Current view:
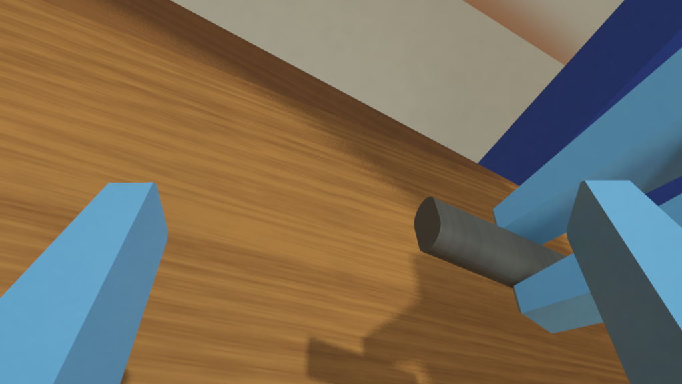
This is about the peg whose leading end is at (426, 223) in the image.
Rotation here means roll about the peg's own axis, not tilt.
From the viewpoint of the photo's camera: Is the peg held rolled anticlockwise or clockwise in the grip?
Anticlockwise
